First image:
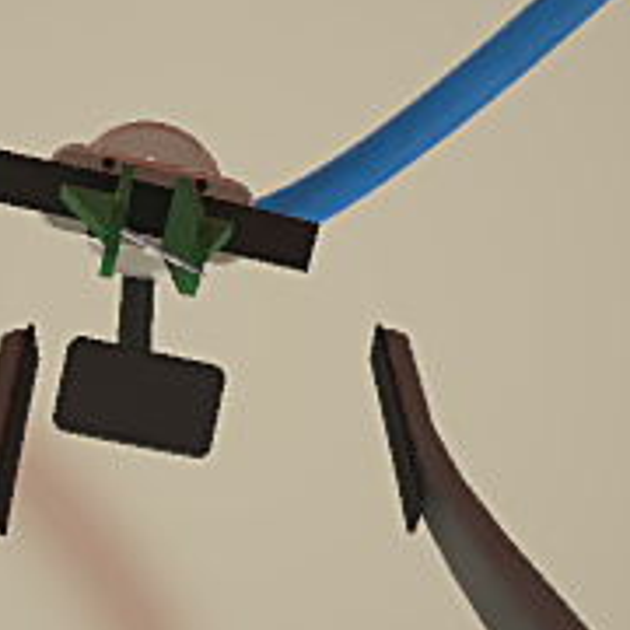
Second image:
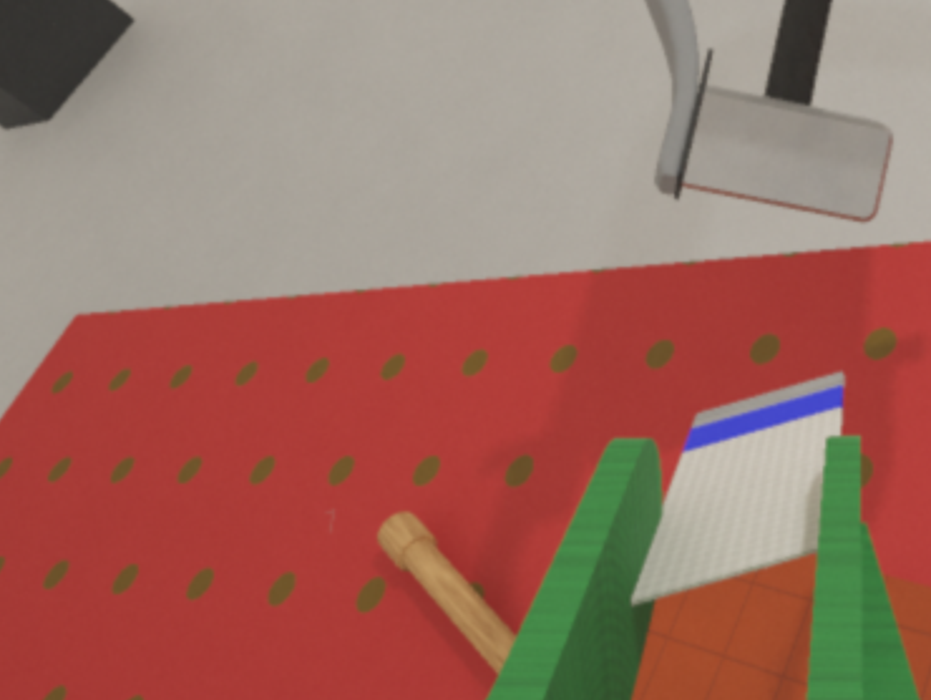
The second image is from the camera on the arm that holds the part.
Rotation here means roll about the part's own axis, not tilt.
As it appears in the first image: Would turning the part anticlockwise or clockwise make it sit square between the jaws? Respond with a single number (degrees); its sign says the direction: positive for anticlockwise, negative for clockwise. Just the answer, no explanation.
+16

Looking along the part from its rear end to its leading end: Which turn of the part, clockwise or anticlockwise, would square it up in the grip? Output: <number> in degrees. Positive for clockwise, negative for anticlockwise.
+16

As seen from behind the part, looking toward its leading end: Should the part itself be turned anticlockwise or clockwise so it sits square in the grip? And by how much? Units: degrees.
16° clockwise
